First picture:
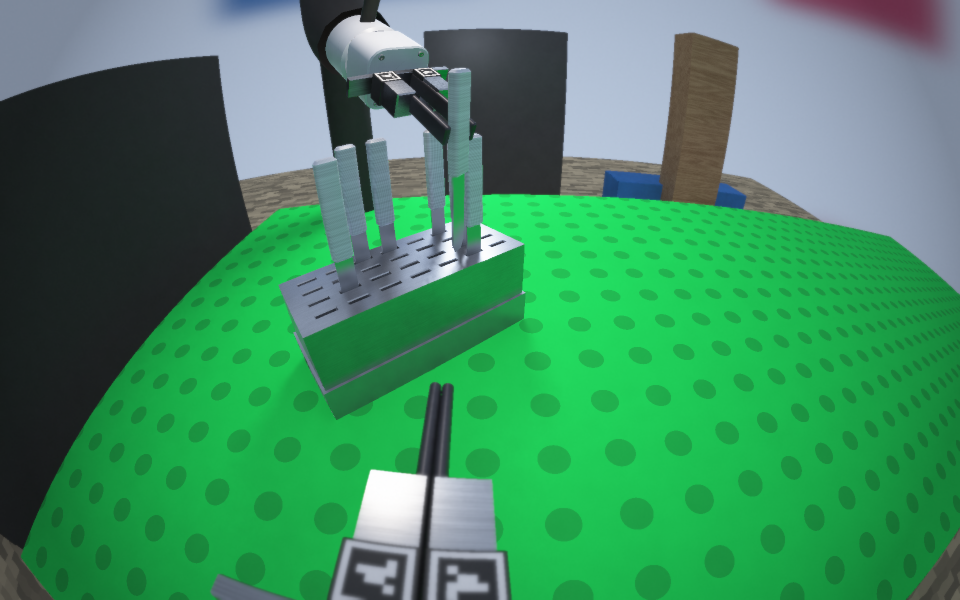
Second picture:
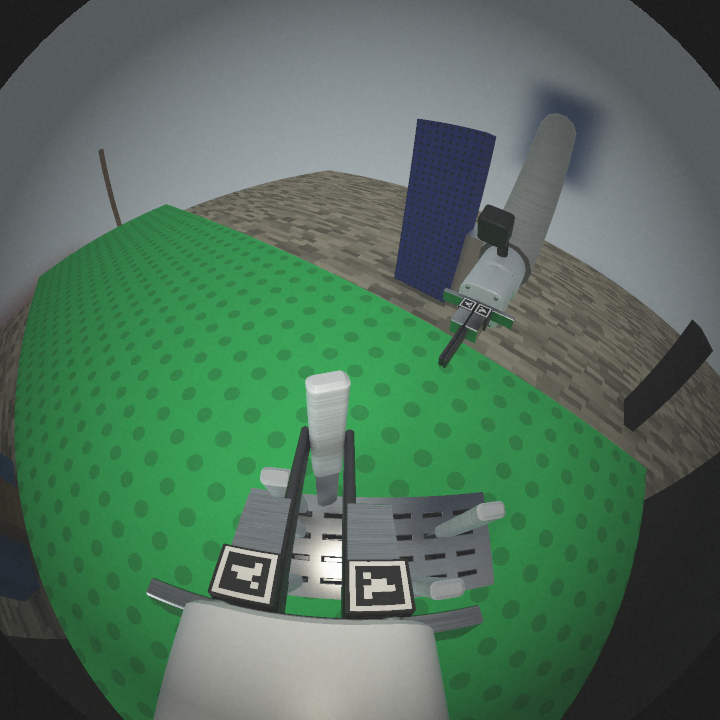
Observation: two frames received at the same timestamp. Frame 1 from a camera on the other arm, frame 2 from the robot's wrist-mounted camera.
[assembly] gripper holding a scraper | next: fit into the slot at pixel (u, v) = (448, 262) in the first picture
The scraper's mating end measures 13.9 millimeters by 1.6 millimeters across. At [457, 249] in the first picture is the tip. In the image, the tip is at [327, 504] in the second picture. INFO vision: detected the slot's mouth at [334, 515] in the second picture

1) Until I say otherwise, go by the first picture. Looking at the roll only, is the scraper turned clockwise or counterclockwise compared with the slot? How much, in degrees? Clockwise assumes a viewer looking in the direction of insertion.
20° counterclockwise
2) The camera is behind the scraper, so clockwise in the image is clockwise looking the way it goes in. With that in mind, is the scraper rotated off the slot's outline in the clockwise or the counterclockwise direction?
It's rotated off in the counterclockwise direction.
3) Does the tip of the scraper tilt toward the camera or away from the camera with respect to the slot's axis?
Away
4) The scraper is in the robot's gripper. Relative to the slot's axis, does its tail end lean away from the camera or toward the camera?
Toward
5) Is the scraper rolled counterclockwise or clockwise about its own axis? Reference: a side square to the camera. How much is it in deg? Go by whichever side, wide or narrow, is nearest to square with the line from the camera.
33° clockwise
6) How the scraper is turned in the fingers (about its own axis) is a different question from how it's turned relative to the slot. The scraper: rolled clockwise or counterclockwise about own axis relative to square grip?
Counterclockwise
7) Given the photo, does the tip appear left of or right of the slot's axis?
Right
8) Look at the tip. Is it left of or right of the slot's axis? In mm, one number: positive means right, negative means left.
+7.9
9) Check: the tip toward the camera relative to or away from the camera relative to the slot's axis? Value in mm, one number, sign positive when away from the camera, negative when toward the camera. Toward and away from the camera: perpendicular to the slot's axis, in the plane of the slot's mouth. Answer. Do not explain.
-2.1
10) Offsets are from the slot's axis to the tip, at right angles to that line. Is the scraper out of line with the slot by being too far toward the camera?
Yes
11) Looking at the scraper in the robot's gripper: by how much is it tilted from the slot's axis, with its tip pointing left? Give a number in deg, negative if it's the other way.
+2
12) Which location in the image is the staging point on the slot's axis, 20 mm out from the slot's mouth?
[446, 239]
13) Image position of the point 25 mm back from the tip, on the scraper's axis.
[457, 221]
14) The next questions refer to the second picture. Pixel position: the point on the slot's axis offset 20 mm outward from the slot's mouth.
[334, 511]
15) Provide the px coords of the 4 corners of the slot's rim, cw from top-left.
[324, 512], [345, 513], [344, 518], [324, 517]
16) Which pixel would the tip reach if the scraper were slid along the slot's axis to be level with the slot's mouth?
[327, 507]
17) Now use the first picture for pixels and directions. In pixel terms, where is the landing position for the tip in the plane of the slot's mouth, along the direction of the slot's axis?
[458, 263]
